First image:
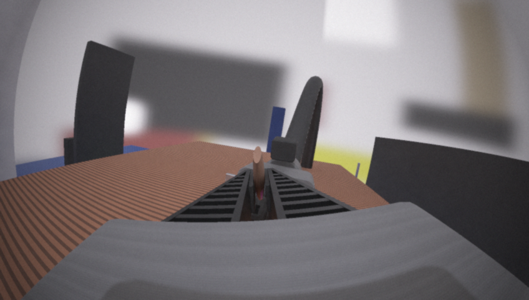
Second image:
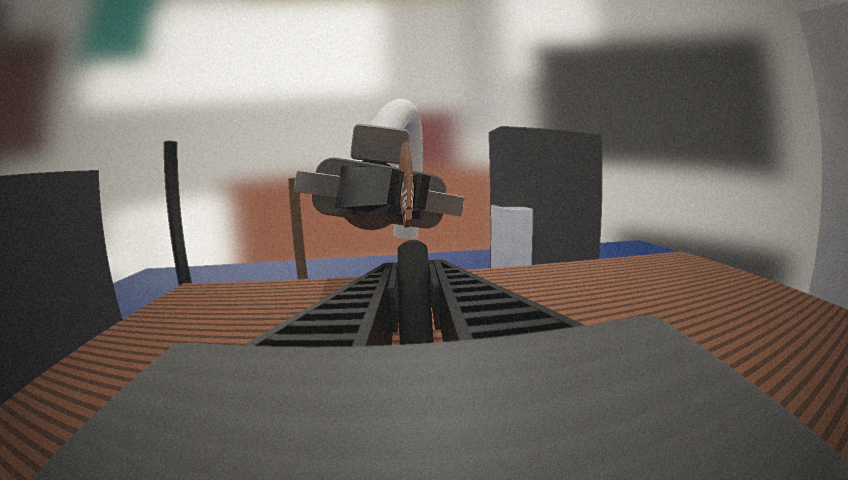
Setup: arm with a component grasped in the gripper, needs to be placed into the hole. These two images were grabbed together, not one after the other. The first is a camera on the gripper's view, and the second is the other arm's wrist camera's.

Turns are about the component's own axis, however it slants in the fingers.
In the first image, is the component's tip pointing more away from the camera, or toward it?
away
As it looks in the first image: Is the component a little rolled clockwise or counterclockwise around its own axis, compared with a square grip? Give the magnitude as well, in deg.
7.4° clockwise
